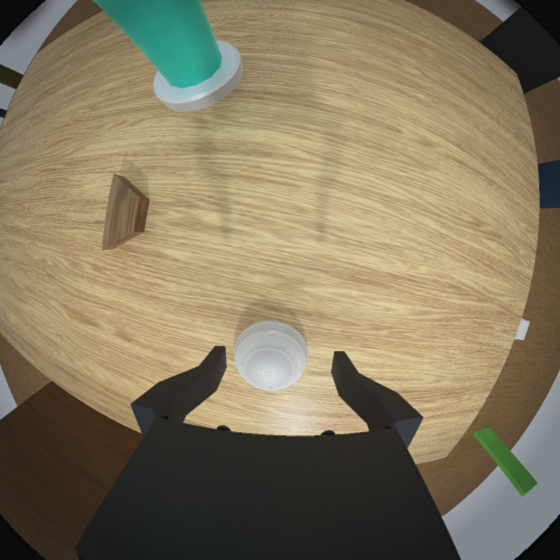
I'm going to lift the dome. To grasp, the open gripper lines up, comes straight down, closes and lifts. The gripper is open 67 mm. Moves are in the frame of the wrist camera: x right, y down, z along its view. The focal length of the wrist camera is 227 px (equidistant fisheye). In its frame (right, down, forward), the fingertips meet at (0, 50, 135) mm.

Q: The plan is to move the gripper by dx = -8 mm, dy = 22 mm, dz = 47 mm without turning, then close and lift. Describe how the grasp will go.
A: It slips out of the fingers as they lift.

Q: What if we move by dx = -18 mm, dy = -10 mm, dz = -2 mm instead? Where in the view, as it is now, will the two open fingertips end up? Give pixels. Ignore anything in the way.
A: (197, 341) and (305, 348)

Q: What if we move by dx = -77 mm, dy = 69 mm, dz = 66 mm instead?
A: (174, 392) and (235, 402)

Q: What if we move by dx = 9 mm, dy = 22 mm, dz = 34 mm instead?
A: (248, 370) and (332, 372)

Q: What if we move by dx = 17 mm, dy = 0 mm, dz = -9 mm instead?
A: (250, 363) and (362, 365)

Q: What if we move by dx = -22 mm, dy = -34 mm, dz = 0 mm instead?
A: (191, 303) and (298, 309)

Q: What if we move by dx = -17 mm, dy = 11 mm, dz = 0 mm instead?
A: (202, 370) and (304, 378)

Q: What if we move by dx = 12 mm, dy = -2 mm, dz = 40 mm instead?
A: (252, 339) and (336, 342)

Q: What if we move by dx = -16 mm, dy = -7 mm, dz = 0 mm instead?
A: (201, 345) and (307, 352)
